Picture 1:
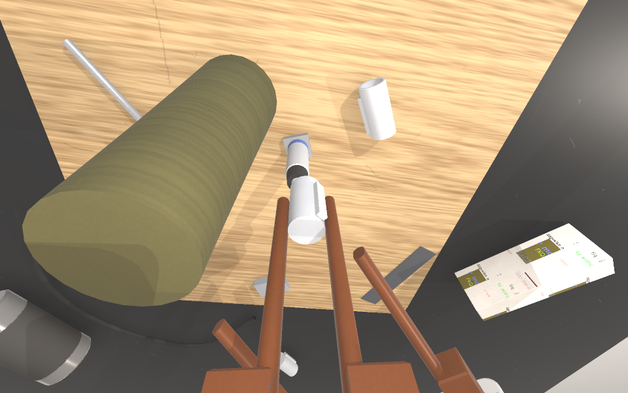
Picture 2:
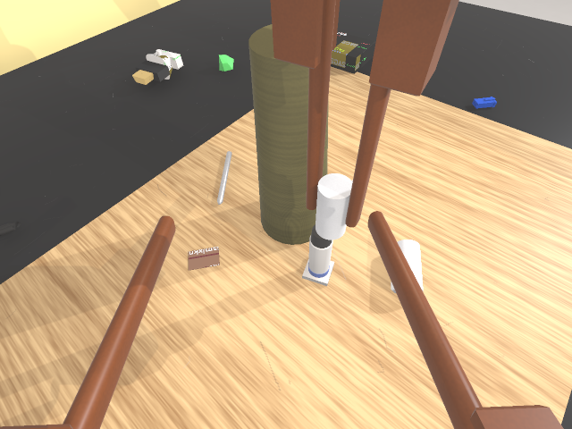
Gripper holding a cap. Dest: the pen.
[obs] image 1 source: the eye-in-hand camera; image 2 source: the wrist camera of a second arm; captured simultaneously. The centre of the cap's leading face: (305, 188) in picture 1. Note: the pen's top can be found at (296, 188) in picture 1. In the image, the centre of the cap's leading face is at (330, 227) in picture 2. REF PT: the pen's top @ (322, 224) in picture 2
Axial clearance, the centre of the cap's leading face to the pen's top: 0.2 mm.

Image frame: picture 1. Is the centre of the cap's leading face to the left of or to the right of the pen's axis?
right
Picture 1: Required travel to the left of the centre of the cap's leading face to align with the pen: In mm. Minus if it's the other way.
4.9
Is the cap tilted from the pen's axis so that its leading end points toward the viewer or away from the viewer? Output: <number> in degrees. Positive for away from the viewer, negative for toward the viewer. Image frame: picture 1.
0
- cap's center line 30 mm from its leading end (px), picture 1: (306, 223)
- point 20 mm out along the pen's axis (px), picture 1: (296, 210)
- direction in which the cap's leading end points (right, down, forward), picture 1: [-0.04, -0.56, 0.83]
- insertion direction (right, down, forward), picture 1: [-0.04, -0.56, 0.83]
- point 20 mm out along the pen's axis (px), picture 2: (324, 202)
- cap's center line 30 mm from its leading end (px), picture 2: (334, 192)
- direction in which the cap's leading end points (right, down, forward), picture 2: [0.04, 0.61, 0.79]
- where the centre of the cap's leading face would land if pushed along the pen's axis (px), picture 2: (330, 227)
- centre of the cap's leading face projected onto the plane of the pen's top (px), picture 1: (305, 188)
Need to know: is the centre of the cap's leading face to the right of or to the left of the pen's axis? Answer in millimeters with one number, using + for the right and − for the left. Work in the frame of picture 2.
4.5
